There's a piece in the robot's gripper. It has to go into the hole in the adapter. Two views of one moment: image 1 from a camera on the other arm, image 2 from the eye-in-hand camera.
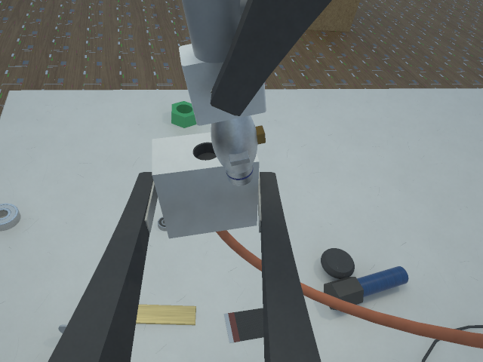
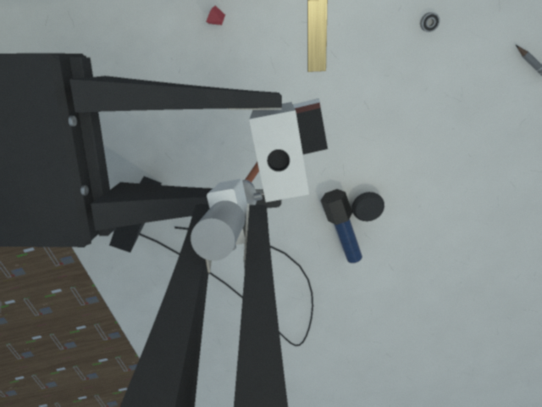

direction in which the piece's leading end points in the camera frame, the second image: [0.07, -0.24, 0.97]

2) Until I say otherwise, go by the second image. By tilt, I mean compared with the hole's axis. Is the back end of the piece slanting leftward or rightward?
It slants leftward.

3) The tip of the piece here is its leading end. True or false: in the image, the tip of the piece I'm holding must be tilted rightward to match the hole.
False
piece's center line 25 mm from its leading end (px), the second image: (236, 202)

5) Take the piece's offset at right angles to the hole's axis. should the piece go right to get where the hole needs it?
yes

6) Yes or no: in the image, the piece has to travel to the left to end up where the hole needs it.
No
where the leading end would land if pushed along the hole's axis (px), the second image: (245, 188)

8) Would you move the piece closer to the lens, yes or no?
Yes

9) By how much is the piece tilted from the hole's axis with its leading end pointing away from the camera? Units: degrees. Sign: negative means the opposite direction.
+5.1

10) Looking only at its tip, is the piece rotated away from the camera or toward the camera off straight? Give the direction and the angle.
Away from the camera, 5.1°
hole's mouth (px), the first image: (206, 151)
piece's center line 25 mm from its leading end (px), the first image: (231, 122)
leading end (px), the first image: (240, 176)
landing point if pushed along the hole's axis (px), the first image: (240, 179)
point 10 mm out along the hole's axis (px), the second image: (278, 165)
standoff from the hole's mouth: 1.9 mm
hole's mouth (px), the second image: (278, 160)
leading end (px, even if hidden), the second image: (245, 189)

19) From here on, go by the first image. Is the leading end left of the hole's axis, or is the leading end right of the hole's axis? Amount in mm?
12.0 mm right

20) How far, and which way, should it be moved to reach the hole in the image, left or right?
12.0 mm left

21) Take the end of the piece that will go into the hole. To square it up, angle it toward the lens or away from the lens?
Toward the lens

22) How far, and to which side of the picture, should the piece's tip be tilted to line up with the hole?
5.8° to the left

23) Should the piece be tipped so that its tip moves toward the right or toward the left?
Its tip should move toward the left.
